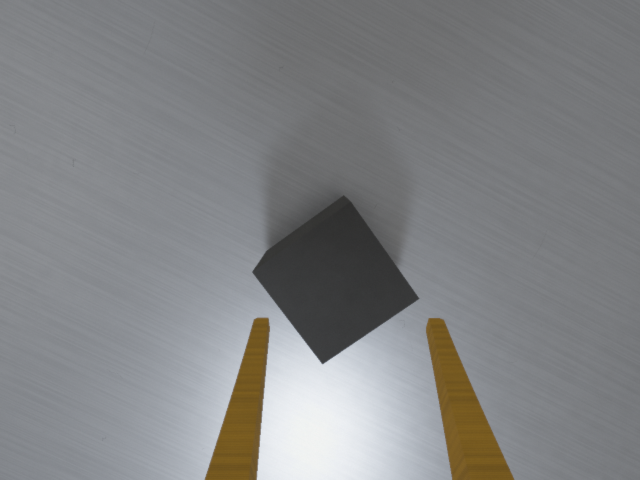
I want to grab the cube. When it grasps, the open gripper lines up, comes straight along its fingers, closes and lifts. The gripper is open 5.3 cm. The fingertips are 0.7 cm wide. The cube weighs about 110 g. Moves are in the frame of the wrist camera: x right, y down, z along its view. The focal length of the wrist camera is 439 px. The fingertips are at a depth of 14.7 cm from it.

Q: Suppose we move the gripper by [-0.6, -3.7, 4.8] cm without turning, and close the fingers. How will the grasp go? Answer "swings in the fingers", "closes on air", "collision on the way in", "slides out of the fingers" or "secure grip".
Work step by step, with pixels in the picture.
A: Open fingertips: [267, 219] and [387, 220]
Their height above the table: 3.4 cm
Way in: a finger hits the cube at [392, 261].
Answer: collision on the way in

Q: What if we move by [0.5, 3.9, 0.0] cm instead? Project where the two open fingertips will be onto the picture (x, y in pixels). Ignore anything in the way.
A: [284, 437] and [442, 438]

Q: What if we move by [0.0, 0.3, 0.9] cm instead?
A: [272, 326] and [421, 327]

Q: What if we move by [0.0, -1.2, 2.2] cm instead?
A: [275, 279] and [413, 280]

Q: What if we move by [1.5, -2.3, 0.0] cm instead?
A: [313, 252] and [471, 253]

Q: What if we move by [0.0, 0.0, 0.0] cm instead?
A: [269, 322] and [427, 323]

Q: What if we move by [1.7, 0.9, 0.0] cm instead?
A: [318, 349] and [476, 350]

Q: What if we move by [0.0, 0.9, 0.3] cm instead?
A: [270, 347] and [425, 348]
